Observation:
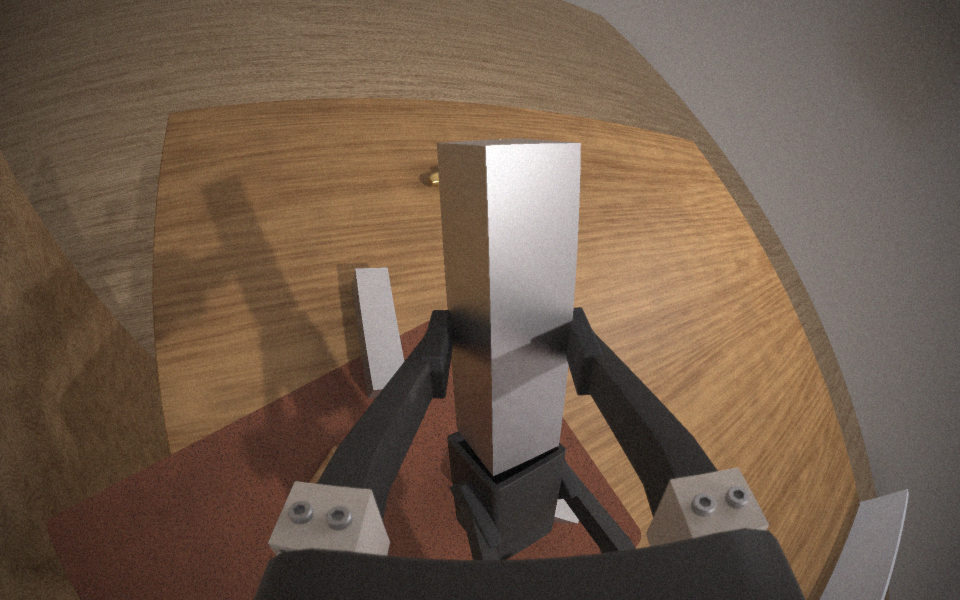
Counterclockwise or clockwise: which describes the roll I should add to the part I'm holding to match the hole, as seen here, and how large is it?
Counterclockwise, 5°.
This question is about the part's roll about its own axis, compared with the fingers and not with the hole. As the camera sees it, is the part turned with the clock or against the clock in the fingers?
against
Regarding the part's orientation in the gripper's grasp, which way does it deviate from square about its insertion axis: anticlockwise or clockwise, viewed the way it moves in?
Anticlockwise
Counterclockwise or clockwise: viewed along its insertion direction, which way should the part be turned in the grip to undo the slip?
It should be turned clockwise in the grip.
